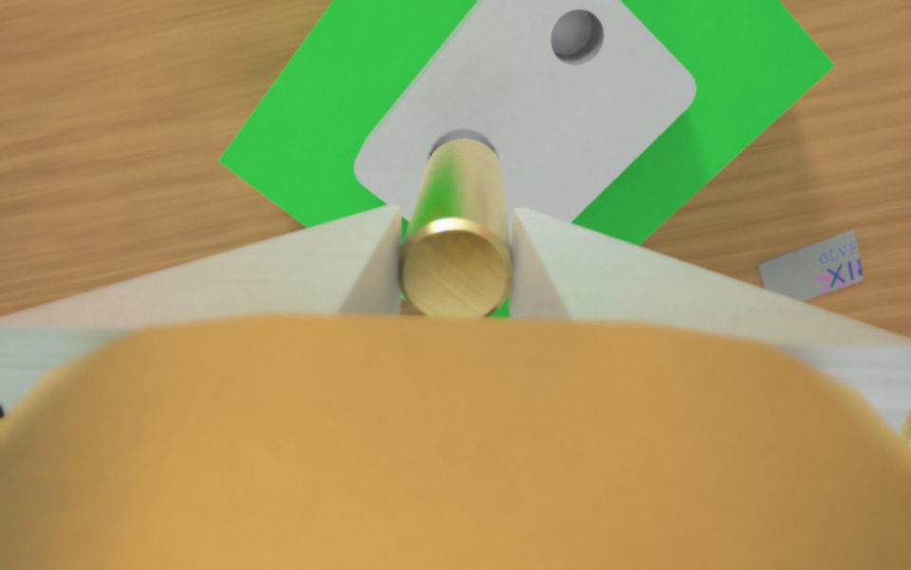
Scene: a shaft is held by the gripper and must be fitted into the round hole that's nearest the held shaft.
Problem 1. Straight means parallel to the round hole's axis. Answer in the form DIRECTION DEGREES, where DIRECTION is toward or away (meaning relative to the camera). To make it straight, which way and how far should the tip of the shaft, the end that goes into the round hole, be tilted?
toward 3
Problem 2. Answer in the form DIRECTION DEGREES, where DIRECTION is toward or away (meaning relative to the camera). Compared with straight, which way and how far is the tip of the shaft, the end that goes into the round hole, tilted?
away 3
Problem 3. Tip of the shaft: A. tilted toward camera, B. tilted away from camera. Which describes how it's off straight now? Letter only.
B
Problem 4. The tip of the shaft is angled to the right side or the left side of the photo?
It is angled to the right side.
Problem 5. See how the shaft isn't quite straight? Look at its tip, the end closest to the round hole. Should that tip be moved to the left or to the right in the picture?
Left
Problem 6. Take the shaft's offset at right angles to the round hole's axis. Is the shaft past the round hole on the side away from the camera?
No
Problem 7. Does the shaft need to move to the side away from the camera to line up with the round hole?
Yes
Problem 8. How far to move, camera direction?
9.0 mm away from the camera.
